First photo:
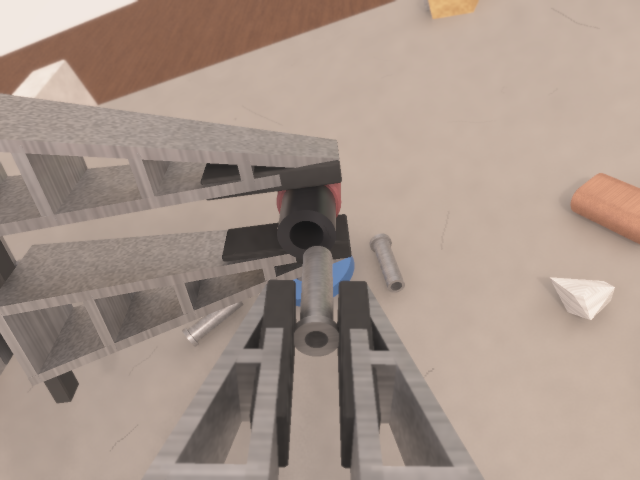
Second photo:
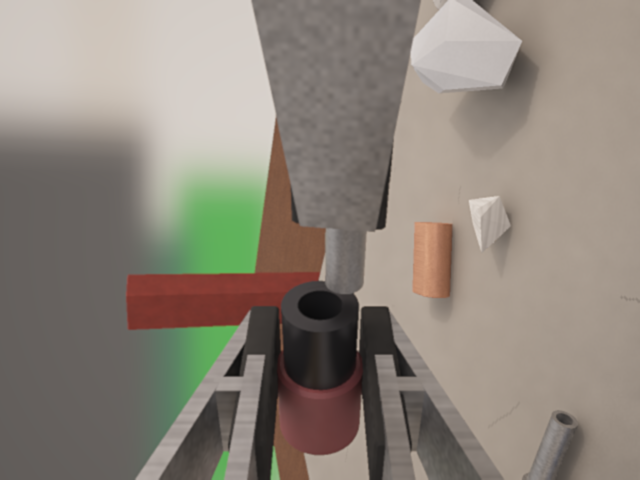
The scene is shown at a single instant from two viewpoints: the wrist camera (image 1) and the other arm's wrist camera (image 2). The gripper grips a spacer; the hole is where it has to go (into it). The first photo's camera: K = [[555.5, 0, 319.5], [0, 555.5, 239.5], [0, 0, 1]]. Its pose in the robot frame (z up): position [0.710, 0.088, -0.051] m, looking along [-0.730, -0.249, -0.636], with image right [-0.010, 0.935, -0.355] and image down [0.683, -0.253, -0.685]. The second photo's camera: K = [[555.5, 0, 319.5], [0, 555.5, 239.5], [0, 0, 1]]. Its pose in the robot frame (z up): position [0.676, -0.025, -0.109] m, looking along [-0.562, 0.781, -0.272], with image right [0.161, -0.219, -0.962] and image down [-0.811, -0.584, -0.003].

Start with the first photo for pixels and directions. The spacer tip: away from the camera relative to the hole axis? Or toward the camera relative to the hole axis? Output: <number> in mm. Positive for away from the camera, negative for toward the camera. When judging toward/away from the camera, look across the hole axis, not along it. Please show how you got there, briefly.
The first photo: tip at (317, 257), hole at (306, 235)
The second photo: tip at (344, 282), hole at (320, 304)
Let g be the gap along the axis, d the offset away from the first photo's camera, and s the offset to the right in the first photo
s ≈ 3.1 mm
In the first photo it looks 5.4 mm out along the axis: 0.55 g + 0.83 d - 0.02 s = 5.4
In the second photo it looks 4.3 mm out along the axis: 0.76 g - 0.12 d + 0.64 s = 4.3
Solving: g = 3.7 mm, d = 4.1 mm
So: 4.1

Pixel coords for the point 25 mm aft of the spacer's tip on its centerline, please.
(316, 326)

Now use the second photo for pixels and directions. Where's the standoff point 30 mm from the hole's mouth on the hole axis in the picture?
(320, 161)

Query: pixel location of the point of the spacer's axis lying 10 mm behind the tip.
(346, 237)

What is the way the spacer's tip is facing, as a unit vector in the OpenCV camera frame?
[0.00, 0.84, 0.55]

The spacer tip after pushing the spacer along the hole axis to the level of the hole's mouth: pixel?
(343, 297)

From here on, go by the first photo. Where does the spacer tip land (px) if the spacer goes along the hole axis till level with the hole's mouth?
(317, 249)
